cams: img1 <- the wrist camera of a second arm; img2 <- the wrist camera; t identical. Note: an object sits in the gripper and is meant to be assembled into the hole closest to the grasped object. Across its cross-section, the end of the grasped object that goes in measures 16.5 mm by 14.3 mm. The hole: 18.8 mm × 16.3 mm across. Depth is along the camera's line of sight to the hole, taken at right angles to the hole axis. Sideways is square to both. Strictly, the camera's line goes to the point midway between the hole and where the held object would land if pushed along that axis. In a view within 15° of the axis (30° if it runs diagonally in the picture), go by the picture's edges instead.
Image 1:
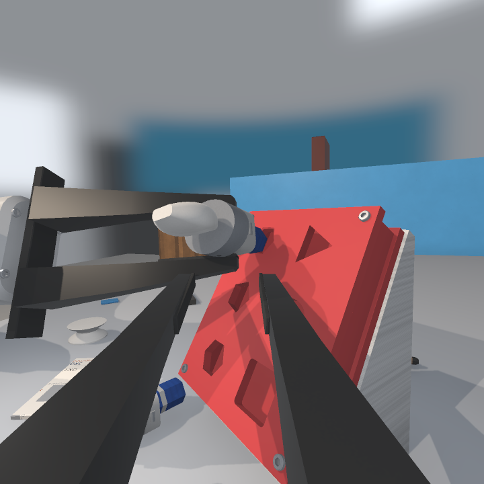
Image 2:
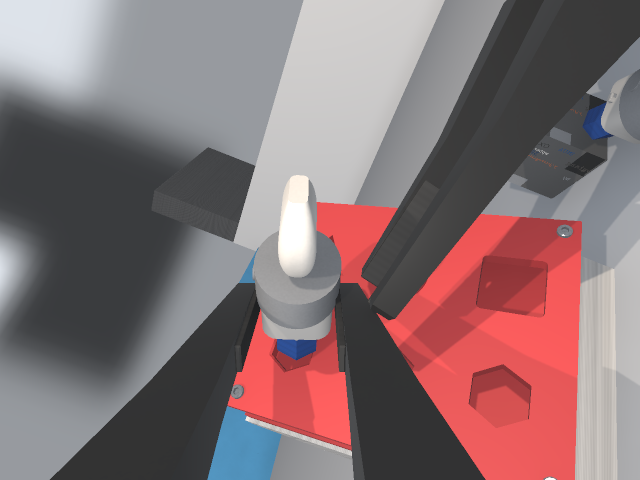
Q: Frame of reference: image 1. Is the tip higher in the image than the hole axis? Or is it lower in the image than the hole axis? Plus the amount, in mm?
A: 2.9 mm lower

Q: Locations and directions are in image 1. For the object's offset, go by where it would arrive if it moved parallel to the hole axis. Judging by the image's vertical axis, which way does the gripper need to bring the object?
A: Up

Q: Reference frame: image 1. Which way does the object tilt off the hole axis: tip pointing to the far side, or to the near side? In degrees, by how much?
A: 22 degrees to the far side

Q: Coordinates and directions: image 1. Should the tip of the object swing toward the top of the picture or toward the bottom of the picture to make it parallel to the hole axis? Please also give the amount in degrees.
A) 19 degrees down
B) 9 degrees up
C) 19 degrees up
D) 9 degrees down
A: D

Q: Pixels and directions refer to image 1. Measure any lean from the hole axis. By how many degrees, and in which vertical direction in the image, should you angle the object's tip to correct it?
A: 9° down

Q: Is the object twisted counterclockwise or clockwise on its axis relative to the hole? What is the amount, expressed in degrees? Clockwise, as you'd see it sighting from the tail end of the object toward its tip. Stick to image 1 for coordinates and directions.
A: 20 degrees counterclockwise

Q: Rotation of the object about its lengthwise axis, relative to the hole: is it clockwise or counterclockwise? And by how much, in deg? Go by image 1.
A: 20 degrees counterclockwise

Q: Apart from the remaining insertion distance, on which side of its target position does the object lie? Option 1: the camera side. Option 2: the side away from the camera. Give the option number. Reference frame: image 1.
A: 1

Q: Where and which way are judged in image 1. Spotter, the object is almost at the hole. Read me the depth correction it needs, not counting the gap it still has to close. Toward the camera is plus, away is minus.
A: -1.7 mm
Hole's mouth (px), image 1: (262, 239)
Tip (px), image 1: (256, 241)
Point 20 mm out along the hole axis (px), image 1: (239, 224)
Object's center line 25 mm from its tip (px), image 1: (231, 233)
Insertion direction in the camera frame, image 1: [0.72, 0.44, 0.54]
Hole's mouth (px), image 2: (293, 346)
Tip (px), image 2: (297, 341)
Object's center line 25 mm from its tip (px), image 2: (297, 300)
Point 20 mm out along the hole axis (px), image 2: (273, 327)
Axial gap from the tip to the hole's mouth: 4.8 mm
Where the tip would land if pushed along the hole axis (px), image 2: (301, 346)
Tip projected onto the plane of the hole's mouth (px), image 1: (261, 244)

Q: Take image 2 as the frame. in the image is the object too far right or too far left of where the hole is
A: too far right

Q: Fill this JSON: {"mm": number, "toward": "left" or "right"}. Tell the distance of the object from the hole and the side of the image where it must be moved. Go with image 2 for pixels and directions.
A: {"mm": 3.3, "toward": "left"}
